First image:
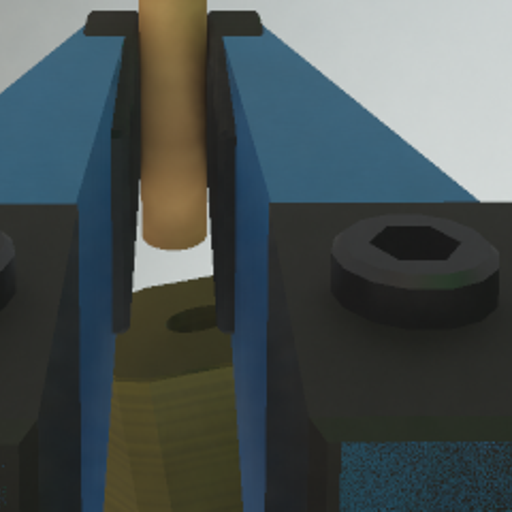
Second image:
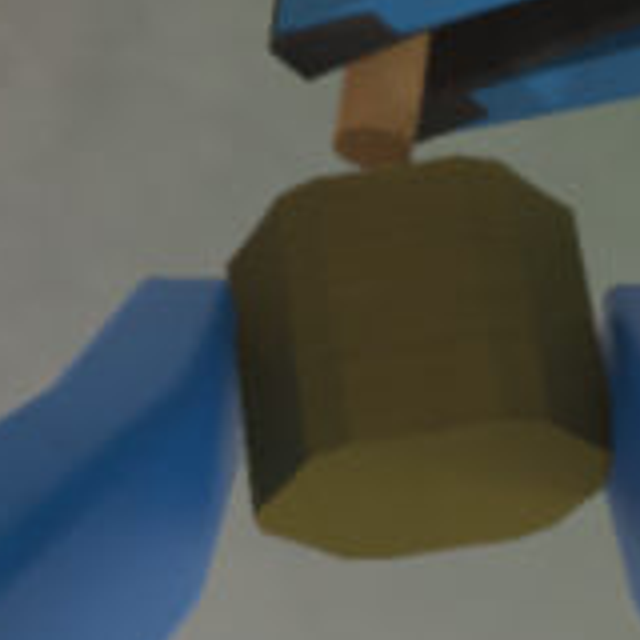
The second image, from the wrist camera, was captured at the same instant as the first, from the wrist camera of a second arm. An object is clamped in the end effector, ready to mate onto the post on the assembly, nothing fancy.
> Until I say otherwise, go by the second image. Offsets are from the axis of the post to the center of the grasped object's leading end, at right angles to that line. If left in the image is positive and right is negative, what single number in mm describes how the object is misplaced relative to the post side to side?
-3 mm
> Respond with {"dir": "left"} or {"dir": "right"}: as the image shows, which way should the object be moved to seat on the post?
{"dir": "left"}
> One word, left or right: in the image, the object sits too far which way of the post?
right
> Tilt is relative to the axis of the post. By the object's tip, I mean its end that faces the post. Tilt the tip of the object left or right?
Right
